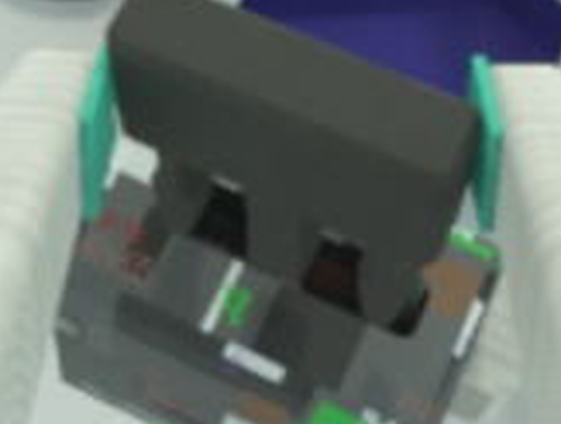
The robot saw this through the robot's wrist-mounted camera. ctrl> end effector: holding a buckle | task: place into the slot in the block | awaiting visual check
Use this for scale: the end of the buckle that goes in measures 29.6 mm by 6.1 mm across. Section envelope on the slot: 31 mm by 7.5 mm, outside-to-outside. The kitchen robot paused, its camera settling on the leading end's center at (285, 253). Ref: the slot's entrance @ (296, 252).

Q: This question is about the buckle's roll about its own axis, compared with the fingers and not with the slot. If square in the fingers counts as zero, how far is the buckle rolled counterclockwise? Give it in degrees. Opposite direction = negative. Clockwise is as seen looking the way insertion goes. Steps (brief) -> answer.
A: Across its leading end, its midline runs from (176, 204) to (398, 304)
Square in the fingers, that would run from (162, 249) to (408, 257)
So it's rolled about 24° clockwise
Answer: -24

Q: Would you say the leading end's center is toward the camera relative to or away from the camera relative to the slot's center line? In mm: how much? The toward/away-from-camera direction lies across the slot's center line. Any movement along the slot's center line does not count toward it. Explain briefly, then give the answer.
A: Leading end at (285, 253), slot at (296, 252)
Gap along the axis ≈ 4.5 mm
Pushed straight in, it lands at (281, 265)
Its miss has a component of 17.7 px toward the camera
Scale that way ≈ 8.61 px/mm
Offset = 17.7 / 8.61 = 2.1 mm
Answer: Toward, 2.1 mm

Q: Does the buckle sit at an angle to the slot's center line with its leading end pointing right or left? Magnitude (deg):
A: Right, 7 degrees

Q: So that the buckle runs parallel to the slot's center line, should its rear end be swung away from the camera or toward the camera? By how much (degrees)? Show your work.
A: Leading end at (285, 253)
30 mm back along its center line: (289, 118)
If it were straight, that would be at (320, 150)
The difference has a component of 21.7 px away from the camera
At about 10.25 px/mm, that's 21.7 / 10.25 = 2.1 mm
Its rear end leans asin(2.1 / 30) = 4° that way, so its leading end points toward the camera
Answer: Toward, 4 degrees

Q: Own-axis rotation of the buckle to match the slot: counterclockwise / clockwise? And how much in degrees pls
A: Counterclockwise, 2 degrees

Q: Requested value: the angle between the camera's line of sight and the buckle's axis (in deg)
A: 24 degrees

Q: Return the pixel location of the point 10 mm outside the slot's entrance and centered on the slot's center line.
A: (307, 223)

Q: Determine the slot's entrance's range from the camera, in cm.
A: 16.1 cm

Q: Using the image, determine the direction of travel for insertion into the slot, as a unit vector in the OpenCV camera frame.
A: [-0.09, 0.44, 0.89]

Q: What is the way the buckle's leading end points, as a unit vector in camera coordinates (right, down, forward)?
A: [0.00, 0.53, 0.85]
